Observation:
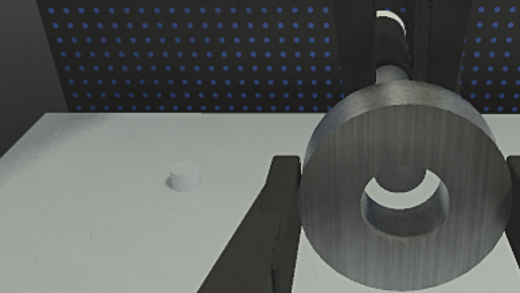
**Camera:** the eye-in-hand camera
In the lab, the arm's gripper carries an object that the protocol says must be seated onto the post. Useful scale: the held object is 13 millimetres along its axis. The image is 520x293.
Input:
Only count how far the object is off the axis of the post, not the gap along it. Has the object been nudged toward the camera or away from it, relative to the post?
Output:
Toward it

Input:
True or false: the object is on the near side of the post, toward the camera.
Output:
True

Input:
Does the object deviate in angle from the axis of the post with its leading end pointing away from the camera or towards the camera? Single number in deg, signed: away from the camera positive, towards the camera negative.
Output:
5

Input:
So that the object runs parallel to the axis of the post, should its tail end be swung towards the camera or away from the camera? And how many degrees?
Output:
away, 5°
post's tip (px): (399, 171)
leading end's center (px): (400, 173)
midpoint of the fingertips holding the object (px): (402, 187)
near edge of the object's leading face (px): (388, 80)
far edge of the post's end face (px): (402, 192)
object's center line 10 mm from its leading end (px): (404, 197)
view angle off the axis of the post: 32°
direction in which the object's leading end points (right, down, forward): [0.00, -0.48, 0.88]
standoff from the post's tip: 2.1 mm
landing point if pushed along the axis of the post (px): (400, 168)
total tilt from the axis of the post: 5°
